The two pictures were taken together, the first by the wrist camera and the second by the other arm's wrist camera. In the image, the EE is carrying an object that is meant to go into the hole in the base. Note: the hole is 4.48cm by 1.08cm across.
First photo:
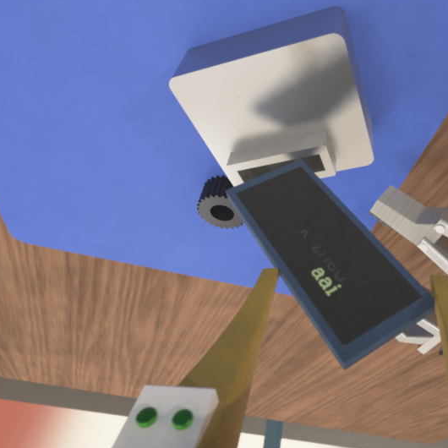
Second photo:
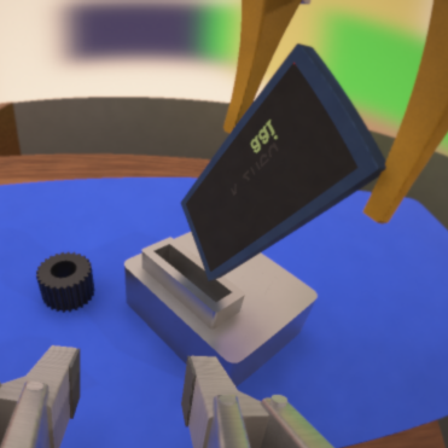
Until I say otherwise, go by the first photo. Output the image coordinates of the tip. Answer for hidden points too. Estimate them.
(265, 178)
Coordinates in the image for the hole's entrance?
(281, 170)
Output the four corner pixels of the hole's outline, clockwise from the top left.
(236, 171), (319, 154), (325, 170), (246, 186)
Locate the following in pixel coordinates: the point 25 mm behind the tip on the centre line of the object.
(290, 209)
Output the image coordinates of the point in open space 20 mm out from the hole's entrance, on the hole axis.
(276, 198)
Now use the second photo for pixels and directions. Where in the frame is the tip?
(199, 239)
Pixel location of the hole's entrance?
(190, 270)
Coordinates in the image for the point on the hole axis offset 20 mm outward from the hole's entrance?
(195, 235)
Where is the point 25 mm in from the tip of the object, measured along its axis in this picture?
(222, 217)
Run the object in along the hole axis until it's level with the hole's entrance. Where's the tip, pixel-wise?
(196, 260)
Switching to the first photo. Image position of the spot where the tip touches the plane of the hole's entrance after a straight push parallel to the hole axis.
(268, 161)
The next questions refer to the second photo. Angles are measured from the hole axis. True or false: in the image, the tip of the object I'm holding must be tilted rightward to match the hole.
True
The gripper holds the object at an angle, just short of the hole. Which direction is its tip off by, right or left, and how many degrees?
Left, 19 degrees
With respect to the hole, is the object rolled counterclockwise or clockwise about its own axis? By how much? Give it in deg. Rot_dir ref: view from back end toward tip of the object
clockwise, 15°
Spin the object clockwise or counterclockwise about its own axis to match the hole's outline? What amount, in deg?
counterclockwise, 15°
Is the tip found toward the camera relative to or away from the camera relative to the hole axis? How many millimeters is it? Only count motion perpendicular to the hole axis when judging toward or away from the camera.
away, 7.7 mm
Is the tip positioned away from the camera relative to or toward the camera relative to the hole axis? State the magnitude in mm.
away, 7.7 mm
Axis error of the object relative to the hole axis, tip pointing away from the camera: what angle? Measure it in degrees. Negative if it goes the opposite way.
+30
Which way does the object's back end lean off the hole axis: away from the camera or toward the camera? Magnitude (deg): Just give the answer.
toward, 30°
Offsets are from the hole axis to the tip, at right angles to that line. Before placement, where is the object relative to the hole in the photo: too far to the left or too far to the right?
It's too far to the right.
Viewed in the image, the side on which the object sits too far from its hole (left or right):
Right
